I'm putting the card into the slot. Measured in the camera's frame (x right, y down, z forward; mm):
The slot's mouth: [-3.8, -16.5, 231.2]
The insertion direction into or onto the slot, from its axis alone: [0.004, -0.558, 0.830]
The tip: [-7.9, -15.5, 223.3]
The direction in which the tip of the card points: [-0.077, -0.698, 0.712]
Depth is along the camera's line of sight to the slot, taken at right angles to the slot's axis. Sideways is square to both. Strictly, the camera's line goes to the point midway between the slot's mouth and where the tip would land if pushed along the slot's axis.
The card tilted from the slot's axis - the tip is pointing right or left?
left

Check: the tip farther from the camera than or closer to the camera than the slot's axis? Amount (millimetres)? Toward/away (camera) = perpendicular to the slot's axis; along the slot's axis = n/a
closer, 3.4 mm

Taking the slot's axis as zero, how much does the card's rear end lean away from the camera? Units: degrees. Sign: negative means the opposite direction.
+10

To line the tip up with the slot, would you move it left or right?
right
